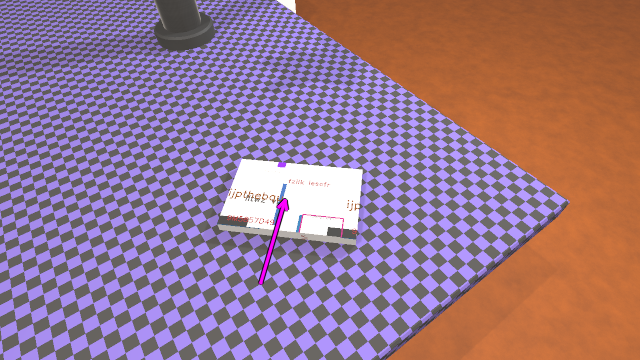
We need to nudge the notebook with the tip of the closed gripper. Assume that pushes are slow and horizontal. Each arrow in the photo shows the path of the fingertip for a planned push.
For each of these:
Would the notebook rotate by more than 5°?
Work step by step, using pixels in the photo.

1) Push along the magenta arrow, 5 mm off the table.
Center of mass: (294, 198)
Path: (260, 283) to (284, 200)
Looking along the push, its line passes 8 mm left of the center of mass.
Pushing on the left turns it clockwise.
Answer: Yes.
